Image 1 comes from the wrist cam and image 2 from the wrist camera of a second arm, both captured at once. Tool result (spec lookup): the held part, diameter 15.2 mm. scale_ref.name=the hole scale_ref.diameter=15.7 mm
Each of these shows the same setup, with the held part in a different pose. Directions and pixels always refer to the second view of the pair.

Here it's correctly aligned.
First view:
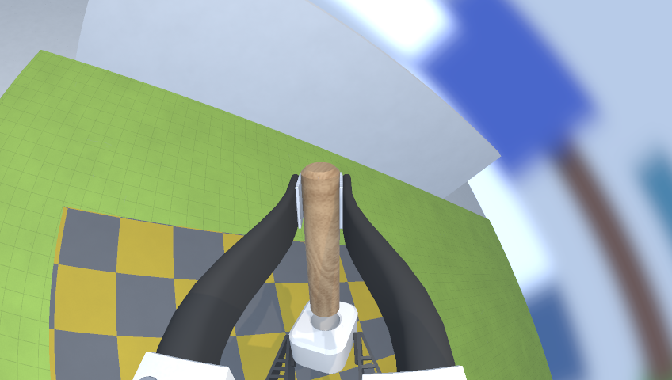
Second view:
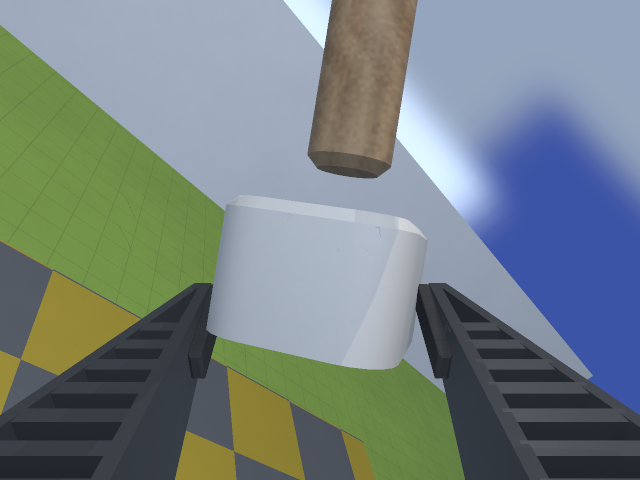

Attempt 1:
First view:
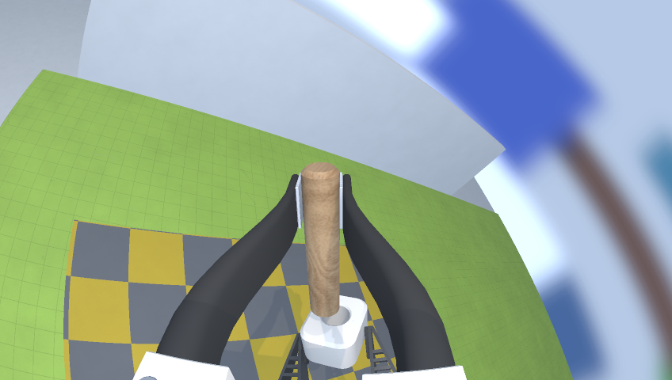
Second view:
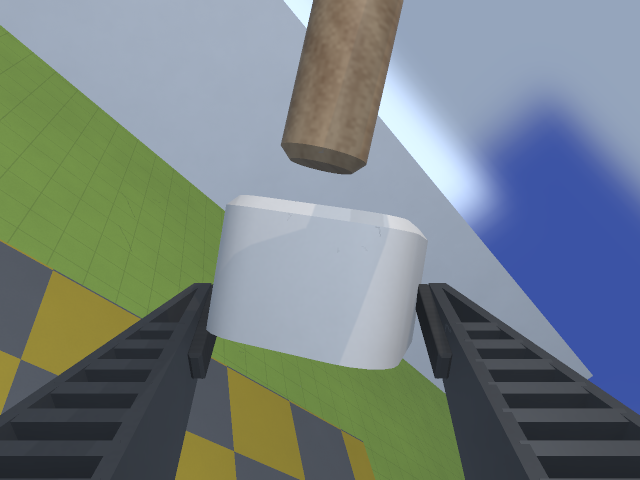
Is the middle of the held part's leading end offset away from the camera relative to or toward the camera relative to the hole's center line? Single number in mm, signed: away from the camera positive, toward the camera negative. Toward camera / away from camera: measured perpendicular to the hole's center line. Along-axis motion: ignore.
-3.3
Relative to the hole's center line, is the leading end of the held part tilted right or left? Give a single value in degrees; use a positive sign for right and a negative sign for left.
-3.7
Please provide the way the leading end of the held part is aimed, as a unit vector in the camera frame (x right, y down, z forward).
[-0.22, 0.98, 0.01]

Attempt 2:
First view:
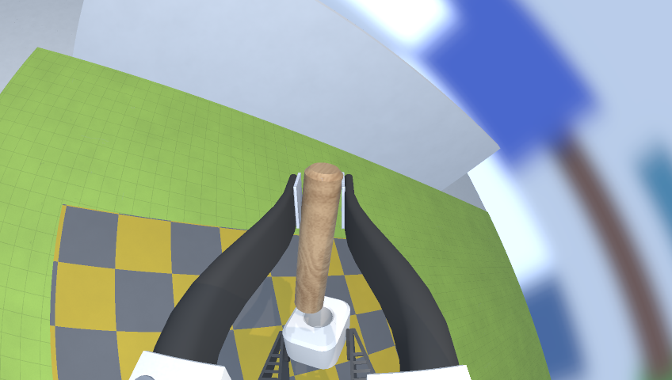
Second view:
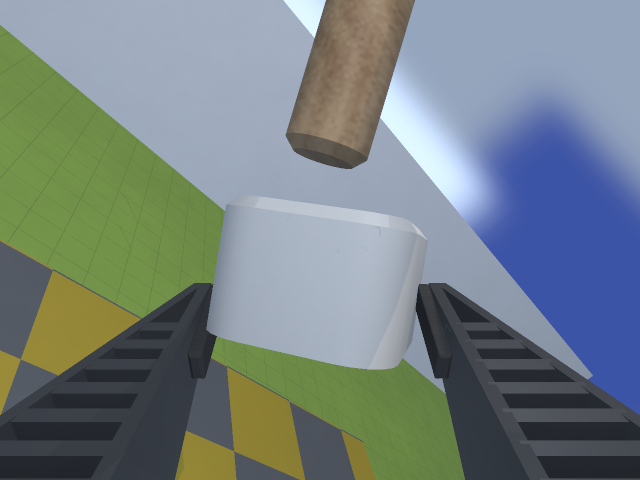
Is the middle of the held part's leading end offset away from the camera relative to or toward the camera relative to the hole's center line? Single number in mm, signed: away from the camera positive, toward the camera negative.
-1.0
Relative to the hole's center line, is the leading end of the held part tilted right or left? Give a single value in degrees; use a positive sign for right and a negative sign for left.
-7.6
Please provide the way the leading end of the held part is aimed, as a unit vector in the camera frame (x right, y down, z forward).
[-0.29, 0.96, -0.01]

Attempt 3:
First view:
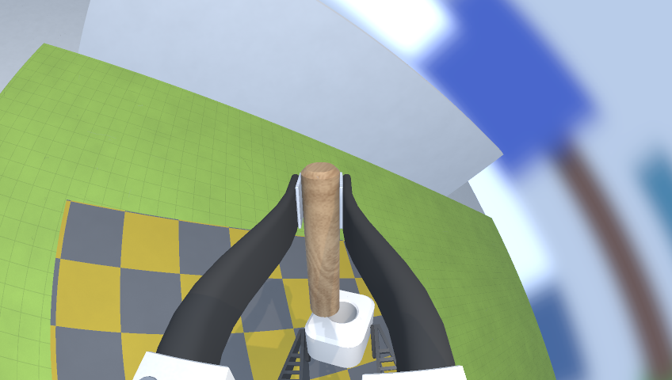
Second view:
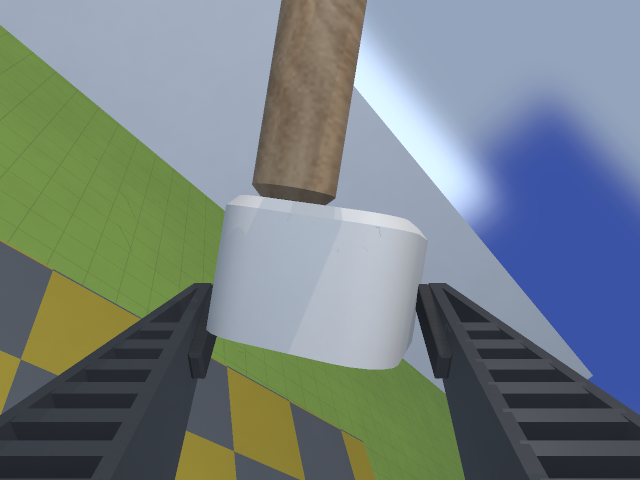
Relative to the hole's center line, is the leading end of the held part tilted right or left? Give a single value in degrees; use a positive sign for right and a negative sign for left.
0.0
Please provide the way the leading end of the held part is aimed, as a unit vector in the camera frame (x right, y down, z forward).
[-0.16, 0.99, 0.00]

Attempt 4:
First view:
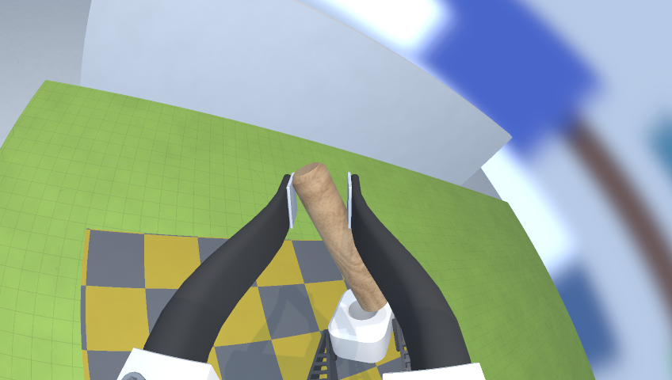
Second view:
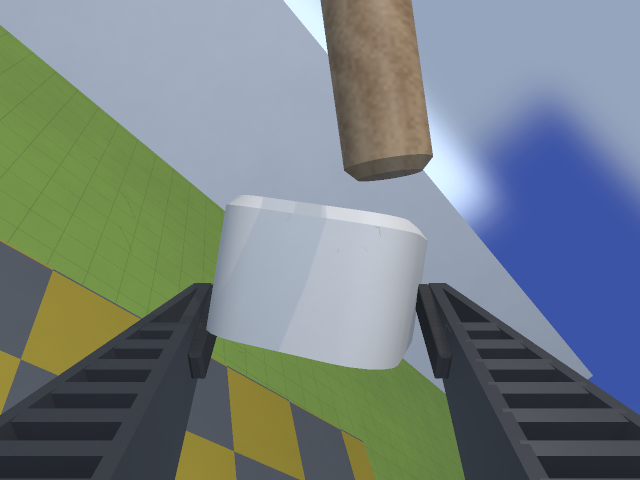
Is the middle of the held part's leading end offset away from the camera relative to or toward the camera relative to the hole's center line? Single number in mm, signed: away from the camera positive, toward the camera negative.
-3.8
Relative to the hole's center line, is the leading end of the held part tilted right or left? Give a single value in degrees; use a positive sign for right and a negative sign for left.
16.9
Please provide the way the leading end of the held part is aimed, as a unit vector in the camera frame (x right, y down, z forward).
[0.14, 0.99, 0.00]

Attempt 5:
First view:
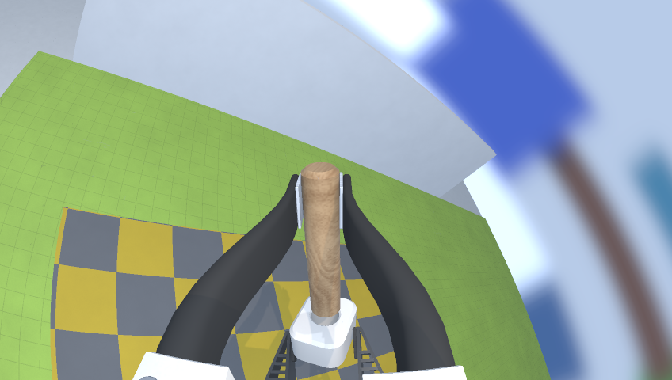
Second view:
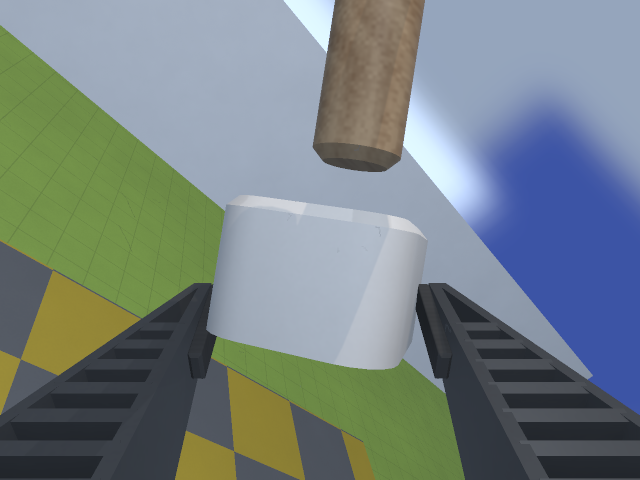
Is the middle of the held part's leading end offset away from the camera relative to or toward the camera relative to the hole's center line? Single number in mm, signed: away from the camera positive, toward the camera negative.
-4.2
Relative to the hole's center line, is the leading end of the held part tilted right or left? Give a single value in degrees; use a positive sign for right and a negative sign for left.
0.4
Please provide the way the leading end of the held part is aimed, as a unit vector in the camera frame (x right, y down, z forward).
[-0.15, 0.99, 0.00]
